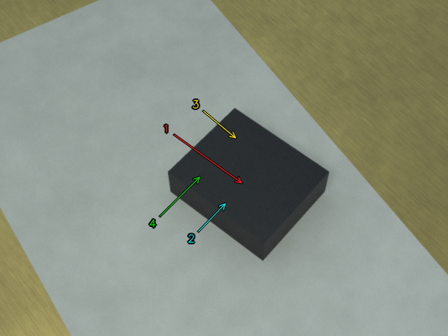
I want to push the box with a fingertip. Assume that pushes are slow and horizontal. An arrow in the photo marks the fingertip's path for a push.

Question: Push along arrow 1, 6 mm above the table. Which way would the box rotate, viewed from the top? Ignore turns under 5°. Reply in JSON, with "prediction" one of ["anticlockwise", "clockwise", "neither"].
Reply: {"prediction": "neither"}
